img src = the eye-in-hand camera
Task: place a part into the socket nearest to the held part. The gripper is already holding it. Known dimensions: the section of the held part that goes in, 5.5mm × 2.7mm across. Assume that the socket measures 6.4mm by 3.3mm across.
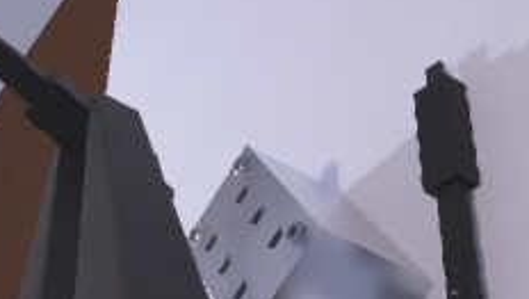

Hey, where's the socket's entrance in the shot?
(275, 239)
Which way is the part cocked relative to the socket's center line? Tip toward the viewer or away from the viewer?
away
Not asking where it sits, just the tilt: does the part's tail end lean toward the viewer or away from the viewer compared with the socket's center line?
toward
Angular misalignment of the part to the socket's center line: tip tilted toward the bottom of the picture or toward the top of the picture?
down
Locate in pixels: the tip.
(167, 200)
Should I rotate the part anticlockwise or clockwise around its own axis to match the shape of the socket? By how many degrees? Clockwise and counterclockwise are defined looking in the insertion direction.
Can't tell exactly from this view: probably between 32° clockwise and 14° anticlockwise. I'd look again from closer, or from another side.
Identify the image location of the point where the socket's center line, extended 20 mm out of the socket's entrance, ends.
(210, 207)
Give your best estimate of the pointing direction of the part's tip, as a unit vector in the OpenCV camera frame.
[0.72, 0.61, 0.32]
